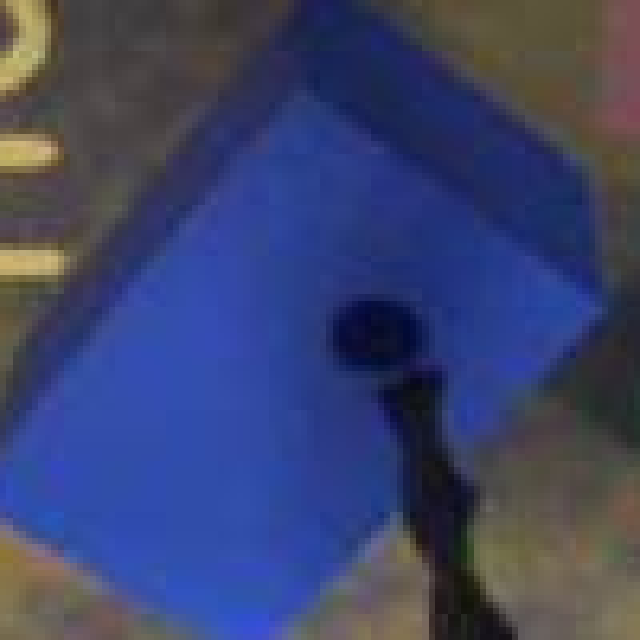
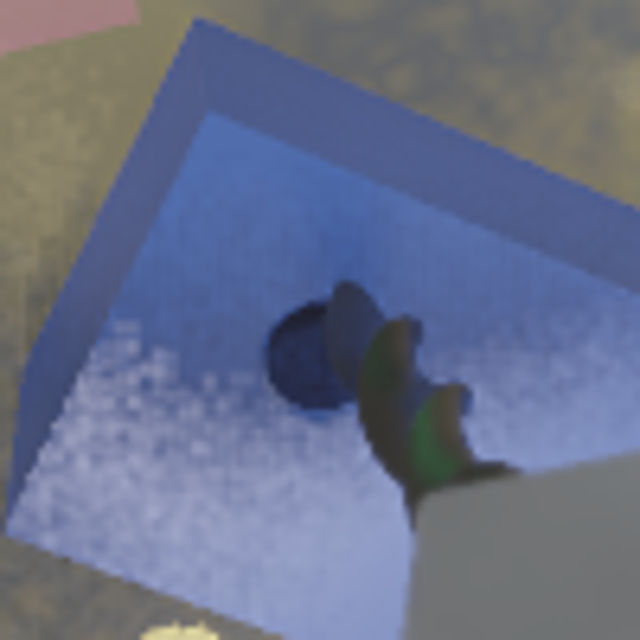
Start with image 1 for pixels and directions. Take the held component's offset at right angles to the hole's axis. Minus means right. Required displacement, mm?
3.7 mm
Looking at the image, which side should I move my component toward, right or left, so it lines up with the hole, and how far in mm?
Left, 3.7 mm
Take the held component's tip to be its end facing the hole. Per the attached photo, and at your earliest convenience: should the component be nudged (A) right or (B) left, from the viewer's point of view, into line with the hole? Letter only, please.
B
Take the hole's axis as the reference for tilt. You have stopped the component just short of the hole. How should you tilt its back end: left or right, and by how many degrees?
Left, 9.3°
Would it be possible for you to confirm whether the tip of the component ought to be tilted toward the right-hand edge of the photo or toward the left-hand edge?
It ought to be tilted toward the right-hand edge.
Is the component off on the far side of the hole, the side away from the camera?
Yes
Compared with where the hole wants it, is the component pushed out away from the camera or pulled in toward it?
Pushed out
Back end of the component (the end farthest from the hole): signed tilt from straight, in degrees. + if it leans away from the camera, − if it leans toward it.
3.1°
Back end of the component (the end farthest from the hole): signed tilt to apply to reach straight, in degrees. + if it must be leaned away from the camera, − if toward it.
-3.1°
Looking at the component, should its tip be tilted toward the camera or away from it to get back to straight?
away
